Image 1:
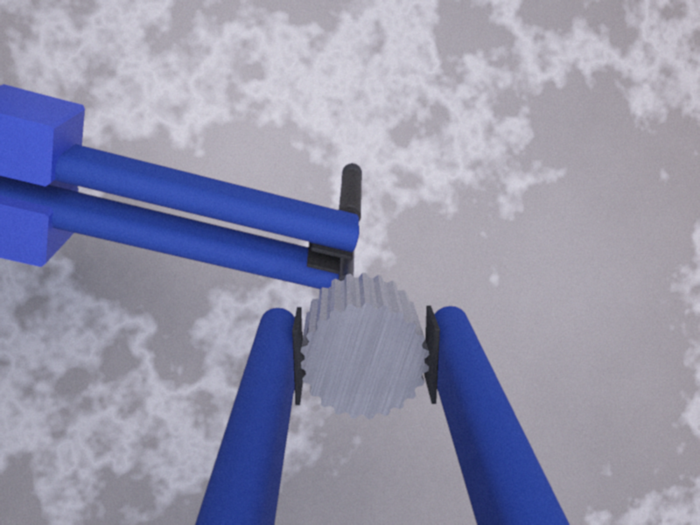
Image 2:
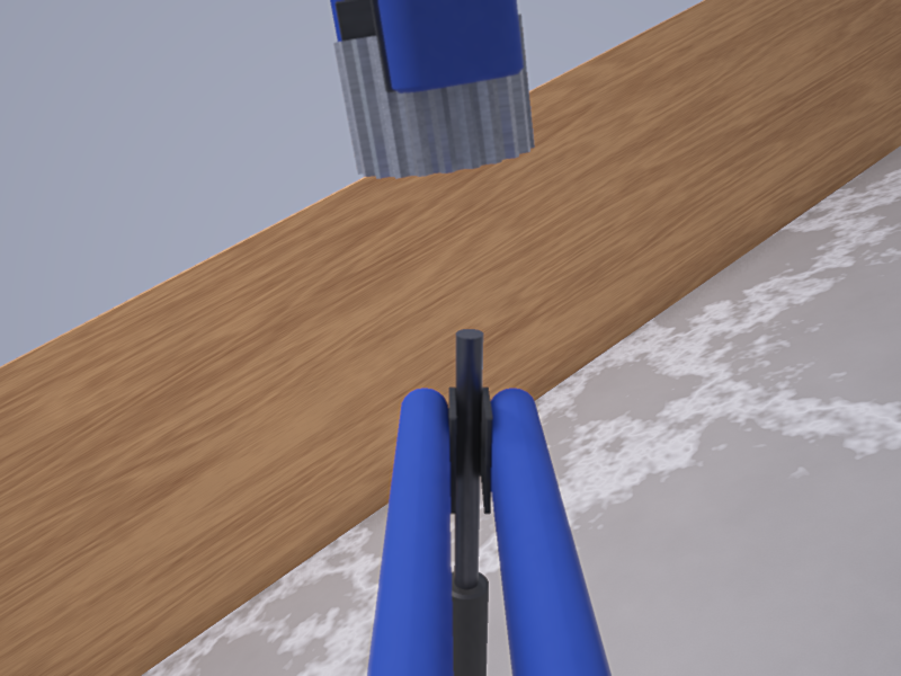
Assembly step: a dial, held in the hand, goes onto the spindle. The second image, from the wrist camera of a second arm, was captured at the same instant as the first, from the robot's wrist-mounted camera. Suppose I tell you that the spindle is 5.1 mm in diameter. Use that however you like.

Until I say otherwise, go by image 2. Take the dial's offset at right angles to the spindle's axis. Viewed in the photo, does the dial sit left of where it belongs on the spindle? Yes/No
Yes
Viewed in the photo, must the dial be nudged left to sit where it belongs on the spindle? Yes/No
No
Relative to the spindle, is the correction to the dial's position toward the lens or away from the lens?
Toward the lens
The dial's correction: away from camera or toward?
Toward the camera.
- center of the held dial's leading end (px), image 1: [361, 326]
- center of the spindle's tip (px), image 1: [345, 282]
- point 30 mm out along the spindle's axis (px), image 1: [342, 334]
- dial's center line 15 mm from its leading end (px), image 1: [363, 351]
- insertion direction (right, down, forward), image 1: [0.02, -0.45, 0.89]
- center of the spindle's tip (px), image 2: [469, 333]
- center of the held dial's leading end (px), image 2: [445, 157]
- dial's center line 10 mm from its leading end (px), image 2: [436, 97]
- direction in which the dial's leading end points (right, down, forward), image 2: [0.14, 0.92, 0.37]
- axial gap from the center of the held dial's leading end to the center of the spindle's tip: 31.0 mm
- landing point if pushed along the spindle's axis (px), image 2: [445, 325]
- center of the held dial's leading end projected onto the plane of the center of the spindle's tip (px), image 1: [362, 273]
